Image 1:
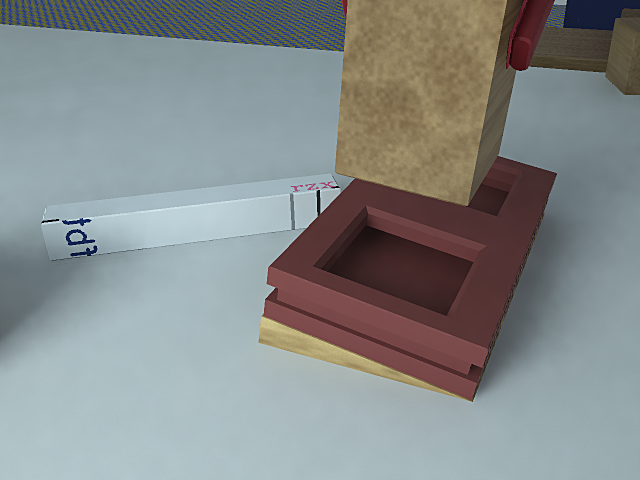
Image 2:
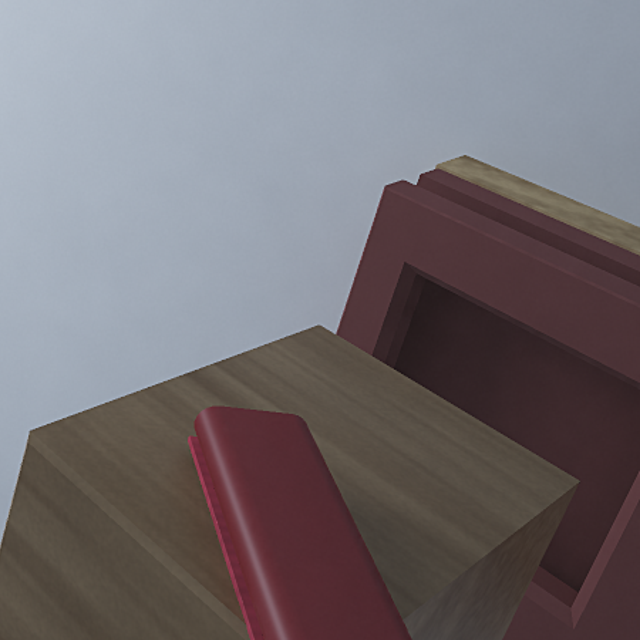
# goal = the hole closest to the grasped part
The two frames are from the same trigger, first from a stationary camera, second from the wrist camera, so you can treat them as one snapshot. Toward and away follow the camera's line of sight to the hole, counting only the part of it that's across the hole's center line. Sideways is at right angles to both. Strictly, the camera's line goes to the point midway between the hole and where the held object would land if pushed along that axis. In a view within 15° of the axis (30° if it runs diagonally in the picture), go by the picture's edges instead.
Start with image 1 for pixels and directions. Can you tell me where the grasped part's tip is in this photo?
(419, 164)

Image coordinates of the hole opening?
(404, 255)

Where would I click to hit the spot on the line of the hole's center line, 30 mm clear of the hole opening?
(421, 180)

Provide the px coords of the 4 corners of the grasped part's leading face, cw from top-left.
(338, 174), (383, 131), (495, 156), (465, 206)

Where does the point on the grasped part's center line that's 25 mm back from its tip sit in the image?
(430, 90)

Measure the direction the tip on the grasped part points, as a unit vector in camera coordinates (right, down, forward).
[-0.06, 0.85, 0.52]

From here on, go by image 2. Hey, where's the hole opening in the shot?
(485, 437)

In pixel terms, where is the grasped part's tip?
(394, 502)

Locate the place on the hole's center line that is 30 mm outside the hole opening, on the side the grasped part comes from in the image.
(400, 497)

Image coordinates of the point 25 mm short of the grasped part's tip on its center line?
(308, 556)

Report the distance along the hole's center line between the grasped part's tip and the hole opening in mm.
34.6 mm

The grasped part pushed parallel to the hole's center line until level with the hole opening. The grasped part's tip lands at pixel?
(494, 433)

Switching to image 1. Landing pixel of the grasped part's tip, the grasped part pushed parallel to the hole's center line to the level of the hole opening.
(400, 252)

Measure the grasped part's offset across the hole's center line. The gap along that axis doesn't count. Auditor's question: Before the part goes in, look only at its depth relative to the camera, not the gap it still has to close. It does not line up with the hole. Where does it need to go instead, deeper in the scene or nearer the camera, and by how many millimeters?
Nearer the camera, 1.3 mm

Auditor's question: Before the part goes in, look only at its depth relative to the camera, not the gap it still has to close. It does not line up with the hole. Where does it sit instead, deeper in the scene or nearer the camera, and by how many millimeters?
Deeper in the scene, 1.3 mm

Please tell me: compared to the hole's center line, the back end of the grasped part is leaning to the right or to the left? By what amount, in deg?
4 deg left

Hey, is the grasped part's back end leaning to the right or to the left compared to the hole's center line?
left

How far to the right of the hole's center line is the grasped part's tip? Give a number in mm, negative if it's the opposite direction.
-1.5

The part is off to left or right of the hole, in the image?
Left

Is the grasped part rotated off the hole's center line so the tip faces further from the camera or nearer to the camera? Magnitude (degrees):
1 deg nearer

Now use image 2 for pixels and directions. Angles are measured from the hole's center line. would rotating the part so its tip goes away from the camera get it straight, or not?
no

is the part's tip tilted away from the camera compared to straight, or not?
yes
